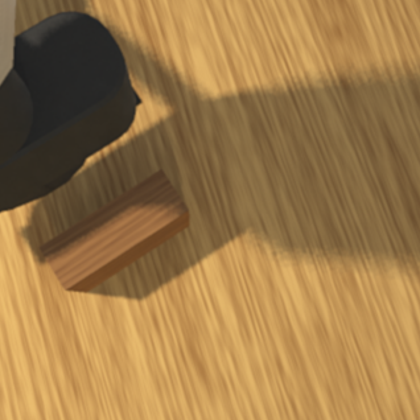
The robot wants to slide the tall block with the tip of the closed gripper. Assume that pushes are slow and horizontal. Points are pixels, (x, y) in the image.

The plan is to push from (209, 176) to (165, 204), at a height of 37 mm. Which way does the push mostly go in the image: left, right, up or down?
left

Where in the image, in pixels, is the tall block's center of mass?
(121, 235)

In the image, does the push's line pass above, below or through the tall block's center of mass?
Through it

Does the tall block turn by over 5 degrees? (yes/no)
no
